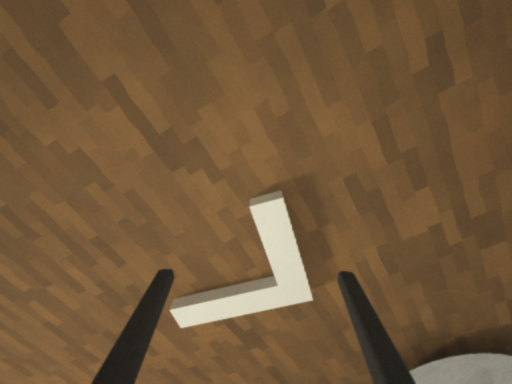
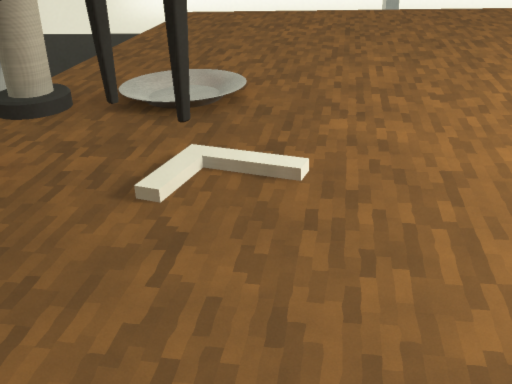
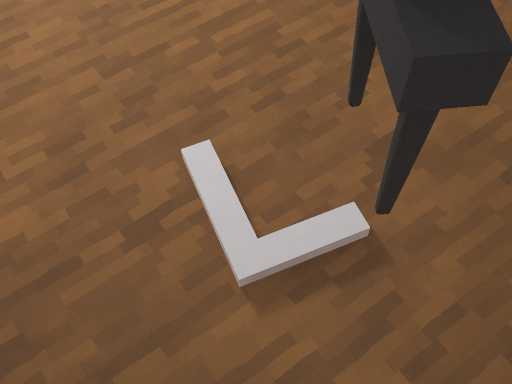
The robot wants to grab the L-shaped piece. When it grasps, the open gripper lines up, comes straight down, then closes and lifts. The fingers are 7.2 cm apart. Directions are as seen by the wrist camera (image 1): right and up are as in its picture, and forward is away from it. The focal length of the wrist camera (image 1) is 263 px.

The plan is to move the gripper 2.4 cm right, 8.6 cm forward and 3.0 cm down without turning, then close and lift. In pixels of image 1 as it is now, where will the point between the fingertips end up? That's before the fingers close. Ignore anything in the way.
[287, 279]

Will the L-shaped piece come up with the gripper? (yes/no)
yes

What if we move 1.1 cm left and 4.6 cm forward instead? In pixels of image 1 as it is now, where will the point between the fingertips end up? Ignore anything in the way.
[237, 251]

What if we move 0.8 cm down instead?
[255, 293]

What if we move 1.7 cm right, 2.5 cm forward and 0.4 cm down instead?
[288, 268]

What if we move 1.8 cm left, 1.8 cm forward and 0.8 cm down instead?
[220, 279]

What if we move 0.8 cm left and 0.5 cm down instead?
[237, 286]

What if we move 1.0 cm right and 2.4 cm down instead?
[279, 329]

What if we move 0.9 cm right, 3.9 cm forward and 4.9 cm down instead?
[270, 337]

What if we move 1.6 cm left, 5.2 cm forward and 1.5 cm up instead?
[230, 226]
